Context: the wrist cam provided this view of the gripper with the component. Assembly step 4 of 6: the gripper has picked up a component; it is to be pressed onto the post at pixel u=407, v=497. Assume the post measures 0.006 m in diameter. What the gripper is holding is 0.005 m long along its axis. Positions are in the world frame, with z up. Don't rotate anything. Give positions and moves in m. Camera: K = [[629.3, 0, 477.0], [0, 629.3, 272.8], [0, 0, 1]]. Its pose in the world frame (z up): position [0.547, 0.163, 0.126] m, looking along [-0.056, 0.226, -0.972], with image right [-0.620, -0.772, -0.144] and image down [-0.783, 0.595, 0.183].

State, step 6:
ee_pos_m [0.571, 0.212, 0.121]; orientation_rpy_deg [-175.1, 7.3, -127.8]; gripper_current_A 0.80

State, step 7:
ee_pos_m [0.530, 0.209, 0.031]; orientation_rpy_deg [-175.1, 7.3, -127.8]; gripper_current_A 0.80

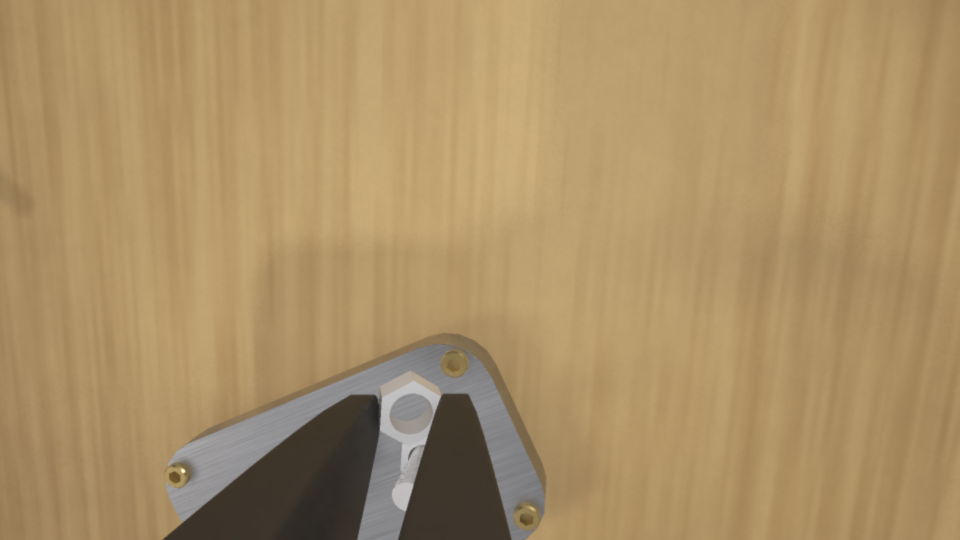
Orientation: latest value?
[-175.1, 7.3, -127.8]
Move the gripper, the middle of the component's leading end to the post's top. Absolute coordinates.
[0.516, 0.222, 0.028]
